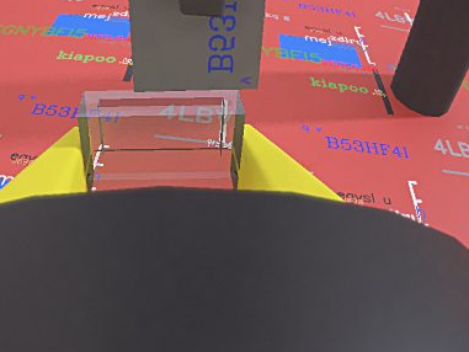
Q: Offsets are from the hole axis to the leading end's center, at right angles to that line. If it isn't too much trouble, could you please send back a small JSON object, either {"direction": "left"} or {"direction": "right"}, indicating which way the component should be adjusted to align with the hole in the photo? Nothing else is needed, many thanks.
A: {"direction": "left"}
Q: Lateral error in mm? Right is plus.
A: 6.8 mm
